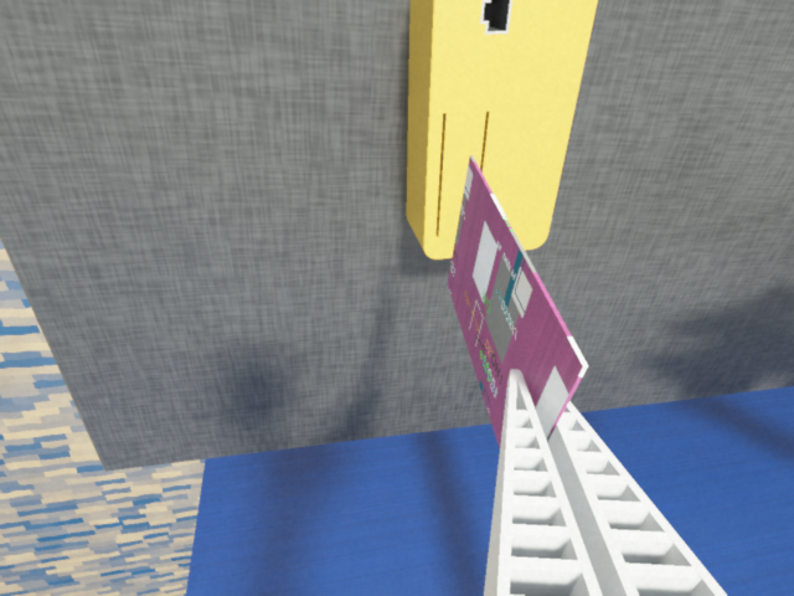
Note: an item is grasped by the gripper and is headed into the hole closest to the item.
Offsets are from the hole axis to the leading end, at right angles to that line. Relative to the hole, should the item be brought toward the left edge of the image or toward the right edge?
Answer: It should be brought toward the right edge.
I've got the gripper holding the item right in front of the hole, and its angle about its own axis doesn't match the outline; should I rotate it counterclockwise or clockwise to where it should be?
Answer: Rotate it 2° counterclockwise.
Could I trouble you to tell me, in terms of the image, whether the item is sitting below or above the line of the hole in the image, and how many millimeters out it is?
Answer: Below, 2 mm
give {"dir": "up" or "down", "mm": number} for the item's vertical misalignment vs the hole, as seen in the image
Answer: {"dir": "down", "mm": 2}
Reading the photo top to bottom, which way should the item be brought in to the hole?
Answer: Toward the top
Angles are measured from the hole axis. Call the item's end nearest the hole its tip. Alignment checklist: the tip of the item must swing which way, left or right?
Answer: left
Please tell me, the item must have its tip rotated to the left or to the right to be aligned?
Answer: To the left.
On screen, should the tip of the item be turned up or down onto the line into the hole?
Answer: down
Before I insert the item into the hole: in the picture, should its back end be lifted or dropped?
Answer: Lifted
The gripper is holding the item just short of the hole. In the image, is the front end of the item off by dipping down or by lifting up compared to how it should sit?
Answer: up
